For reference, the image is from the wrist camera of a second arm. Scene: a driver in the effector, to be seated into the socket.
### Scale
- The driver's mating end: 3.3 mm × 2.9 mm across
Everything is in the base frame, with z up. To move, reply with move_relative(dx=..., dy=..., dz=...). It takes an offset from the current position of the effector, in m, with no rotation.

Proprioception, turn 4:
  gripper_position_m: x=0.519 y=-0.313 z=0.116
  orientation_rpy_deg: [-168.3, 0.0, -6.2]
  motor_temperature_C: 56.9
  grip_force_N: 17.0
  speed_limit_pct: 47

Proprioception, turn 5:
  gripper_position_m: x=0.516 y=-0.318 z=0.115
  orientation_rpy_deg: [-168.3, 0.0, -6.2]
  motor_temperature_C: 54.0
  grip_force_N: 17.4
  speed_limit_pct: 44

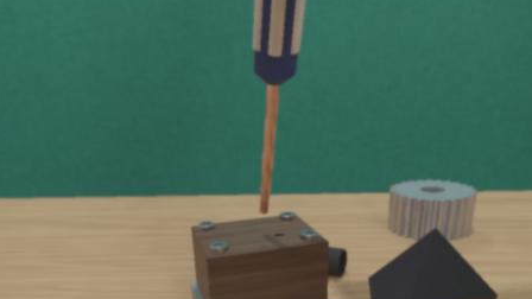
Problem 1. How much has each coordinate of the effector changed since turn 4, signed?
x=-0.003 y=-0.005 z=-0.001

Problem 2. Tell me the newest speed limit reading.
44%

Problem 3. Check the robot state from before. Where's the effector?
x=0.516 y=-0.318 z=0.115
